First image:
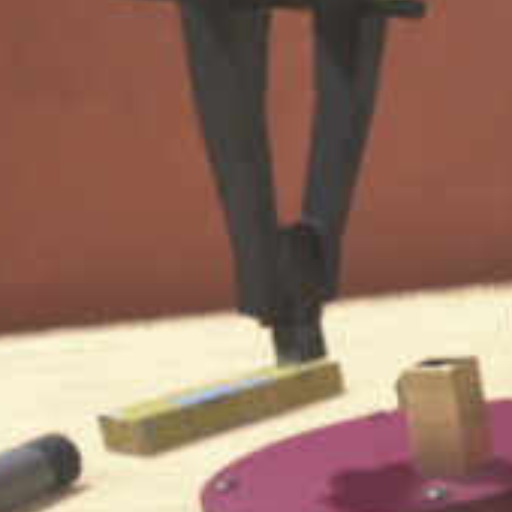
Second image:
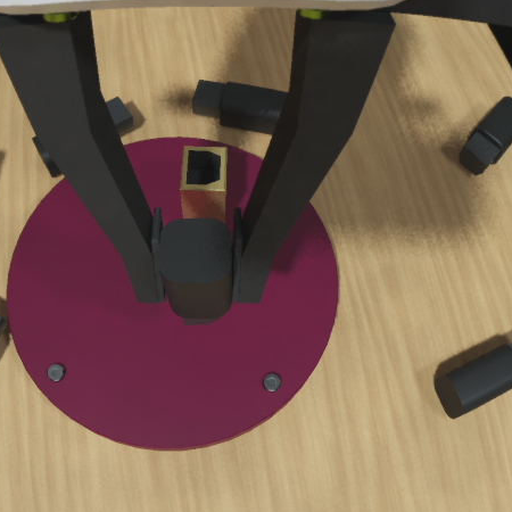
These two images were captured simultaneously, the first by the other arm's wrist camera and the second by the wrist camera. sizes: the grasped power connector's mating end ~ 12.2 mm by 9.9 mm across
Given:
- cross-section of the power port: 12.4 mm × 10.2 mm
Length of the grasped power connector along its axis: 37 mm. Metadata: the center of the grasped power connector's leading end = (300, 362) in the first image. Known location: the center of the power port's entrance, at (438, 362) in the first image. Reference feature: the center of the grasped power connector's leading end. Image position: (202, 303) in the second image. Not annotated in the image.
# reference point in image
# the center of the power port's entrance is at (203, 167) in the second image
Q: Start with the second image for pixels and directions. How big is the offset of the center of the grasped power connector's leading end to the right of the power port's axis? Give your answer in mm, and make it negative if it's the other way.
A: -2.6
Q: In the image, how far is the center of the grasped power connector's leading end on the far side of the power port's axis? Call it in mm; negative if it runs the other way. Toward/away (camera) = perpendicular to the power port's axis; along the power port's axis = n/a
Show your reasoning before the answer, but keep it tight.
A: The second image: bottom at (202, 303), power port at (203, 167)
The first image: bottom at (300, 362), power port at (438, 362)
Let g be the gap along the axis, d the offset away from the second image's camera, and s the offset to the right in the second image
s ≈ -2.6 mm
In the second image it looks -36.7 mm out along the axis: 0.54 g + 0.84 d + 0.01 s = -36.7
In the first image it looks 6.1 mm out along the axis: 0.98 g - 0.09 d - 0.16 s = 6.1
Solving: g = 1.7 mm, d = -44.7 mm
Answer: -44.7
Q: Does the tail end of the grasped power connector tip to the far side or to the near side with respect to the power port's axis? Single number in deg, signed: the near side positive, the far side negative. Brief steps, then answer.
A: If it were straight, the grasped power connector would be seen about 19° from end-on
It's seen about 18° from end-on
Its tail end leans 19 - 18 = 1° to the near side, so its bottom points to the far side
Answer: 1
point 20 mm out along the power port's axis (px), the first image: (425, 285)
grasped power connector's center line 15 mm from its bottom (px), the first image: (289, 309)
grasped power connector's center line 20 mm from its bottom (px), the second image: (199, 278)
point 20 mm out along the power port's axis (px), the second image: (202, 129)
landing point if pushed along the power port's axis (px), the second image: (202, 305)
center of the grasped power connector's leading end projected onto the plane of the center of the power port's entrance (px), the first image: (301, 368)
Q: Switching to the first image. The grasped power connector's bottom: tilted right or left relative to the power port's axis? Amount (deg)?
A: 1 deg right
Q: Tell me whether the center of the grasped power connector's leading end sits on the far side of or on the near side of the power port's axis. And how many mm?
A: 26.8 mm to the far side
